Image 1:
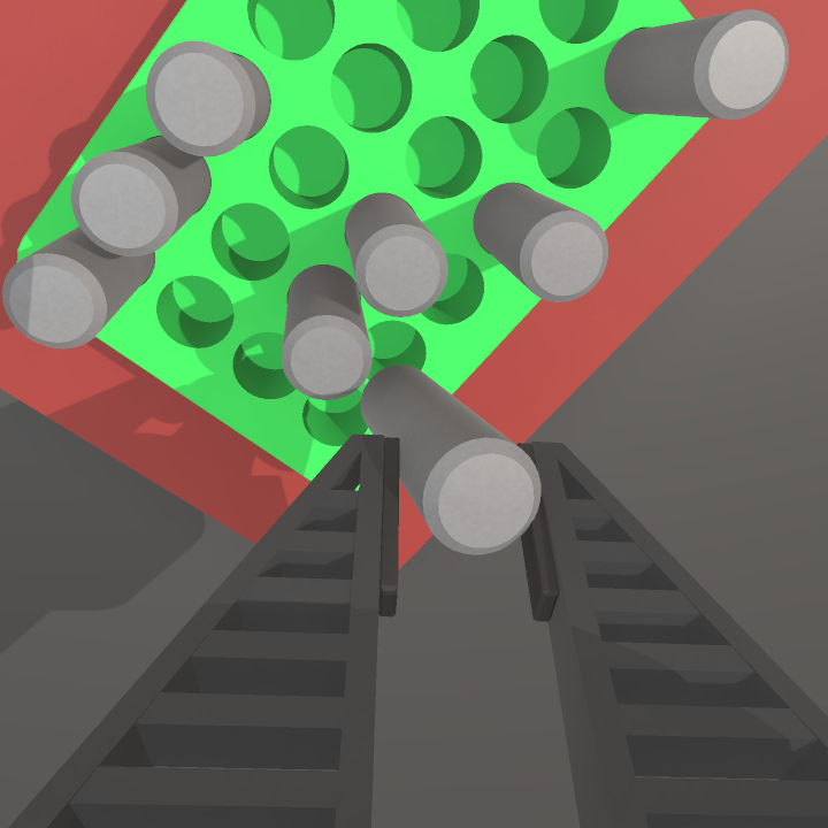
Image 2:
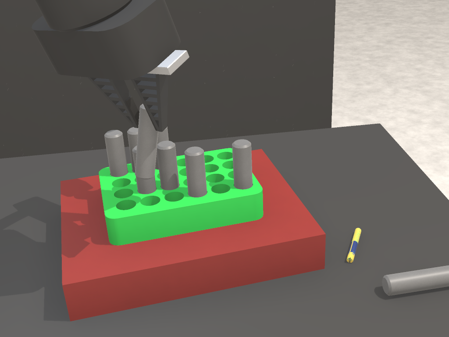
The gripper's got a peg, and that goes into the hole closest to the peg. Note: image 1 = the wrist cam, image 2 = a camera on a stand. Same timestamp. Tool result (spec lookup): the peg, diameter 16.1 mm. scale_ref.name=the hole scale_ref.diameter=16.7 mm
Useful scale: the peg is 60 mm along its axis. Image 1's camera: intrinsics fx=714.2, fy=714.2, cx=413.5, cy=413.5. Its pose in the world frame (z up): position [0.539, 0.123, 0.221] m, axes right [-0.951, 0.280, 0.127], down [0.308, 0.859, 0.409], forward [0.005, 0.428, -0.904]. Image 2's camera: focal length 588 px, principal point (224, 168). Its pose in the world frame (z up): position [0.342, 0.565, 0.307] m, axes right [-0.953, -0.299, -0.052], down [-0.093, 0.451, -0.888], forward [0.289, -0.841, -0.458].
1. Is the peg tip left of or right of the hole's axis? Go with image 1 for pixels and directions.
Left
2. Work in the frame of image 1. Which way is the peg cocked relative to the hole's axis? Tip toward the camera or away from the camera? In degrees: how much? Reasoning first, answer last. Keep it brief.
Tip at (397, 401)
50 mm back along its center line: (464, 476)
If it were straight, that would be at (434, 537)
The difference has a component of 46.5 px toward the camera
At about 5.9 px/mm, that's 46.5 / 5.9 = 7.9 mm
Its rear end leans asin(7.9 / 50) = 9° that way, so its tip points away from the camera
Answer: Away, 9°
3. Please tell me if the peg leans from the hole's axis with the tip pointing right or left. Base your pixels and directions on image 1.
Left
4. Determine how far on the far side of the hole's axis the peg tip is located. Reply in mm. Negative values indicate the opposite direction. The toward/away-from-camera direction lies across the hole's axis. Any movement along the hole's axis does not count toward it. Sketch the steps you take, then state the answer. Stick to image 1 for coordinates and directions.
Image 1: tip at (397, 401), hole at (391, 354)
Image 2: tip at (144, 176), hole at (150, 200)
Let g be the gap along the axis, d the offset away from image 1's camera, and s the offset to the right in image 1
s ≈ -1.5 mm
In image 1 it looks 9.8 mm out along the axis: 0.35 g + 0.94 d + 0.01 s = 9.8
In image 2 it looks 20.3 mm out along the axis: 0.87 g - 0.43 d - 0.25 s = 20.3
Solving: g = 23.7 mm, d = 1.6 mm
Answer: 1.6
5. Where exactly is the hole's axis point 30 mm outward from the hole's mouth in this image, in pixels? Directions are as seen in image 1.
(406, 404)
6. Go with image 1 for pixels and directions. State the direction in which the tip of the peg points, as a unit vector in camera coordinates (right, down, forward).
[-0.21, -0.23, 0.95]
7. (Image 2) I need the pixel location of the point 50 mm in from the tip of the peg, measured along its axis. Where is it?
(149, 117)
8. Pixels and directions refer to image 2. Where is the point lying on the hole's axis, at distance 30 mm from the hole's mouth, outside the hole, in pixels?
(146, 168)
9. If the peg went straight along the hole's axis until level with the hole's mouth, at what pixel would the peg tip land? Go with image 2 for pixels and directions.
(147, 201)
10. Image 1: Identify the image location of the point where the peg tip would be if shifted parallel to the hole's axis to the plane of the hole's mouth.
(387, 362)
